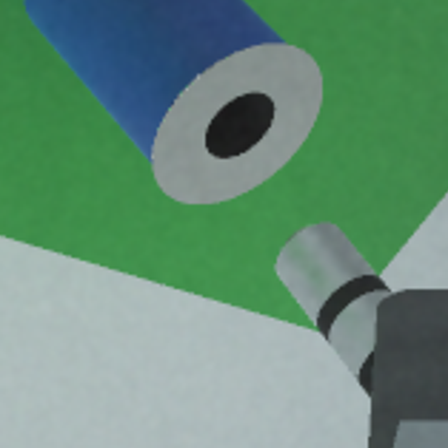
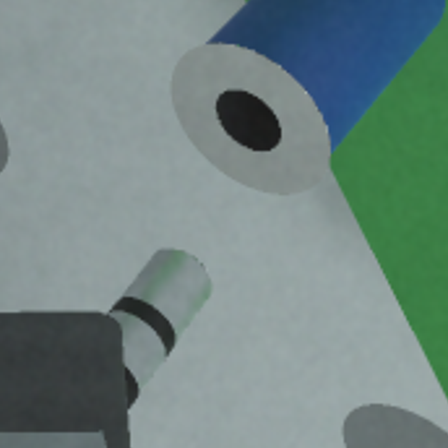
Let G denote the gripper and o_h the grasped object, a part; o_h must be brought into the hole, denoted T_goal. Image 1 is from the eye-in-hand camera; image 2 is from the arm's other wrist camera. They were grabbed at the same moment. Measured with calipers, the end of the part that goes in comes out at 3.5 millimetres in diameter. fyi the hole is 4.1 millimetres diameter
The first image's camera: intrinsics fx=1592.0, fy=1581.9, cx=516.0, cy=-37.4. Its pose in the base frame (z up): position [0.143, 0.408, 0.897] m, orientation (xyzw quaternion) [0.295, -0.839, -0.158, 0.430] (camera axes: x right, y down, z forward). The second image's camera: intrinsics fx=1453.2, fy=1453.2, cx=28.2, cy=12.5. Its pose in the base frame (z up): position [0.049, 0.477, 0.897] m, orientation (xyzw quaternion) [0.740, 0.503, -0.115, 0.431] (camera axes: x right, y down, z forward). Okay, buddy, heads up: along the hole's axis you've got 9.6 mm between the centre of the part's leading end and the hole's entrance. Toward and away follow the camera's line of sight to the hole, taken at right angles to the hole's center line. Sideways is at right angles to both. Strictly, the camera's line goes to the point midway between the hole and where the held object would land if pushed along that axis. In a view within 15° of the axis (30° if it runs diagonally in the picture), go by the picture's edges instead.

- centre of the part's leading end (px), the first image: (303, 245)
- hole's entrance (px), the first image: (240, 125)
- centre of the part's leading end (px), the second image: (187, 268)
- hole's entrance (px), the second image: (248, 120)
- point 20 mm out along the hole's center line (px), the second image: (27, 364)
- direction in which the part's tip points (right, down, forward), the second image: [0.56, -0.55, 0.62]
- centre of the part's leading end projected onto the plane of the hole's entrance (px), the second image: (281, 157)
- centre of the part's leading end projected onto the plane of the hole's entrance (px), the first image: (197, 125)
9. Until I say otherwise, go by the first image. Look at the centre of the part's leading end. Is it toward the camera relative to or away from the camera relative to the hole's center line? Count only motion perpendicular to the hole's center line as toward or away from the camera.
toward
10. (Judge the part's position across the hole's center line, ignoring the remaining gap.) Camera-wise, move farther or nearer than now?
Farther
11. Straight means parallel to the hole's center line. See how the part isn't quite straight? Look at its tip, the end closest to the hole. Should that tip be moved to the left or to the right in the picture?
Left
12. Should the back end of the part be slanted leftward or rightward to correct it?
It should be slanted rightward.
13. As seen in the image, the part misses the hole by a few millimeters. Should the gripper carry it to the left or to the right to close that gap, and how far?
To the right, 1.6 mm
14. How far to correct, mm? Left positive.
-1.6 mm
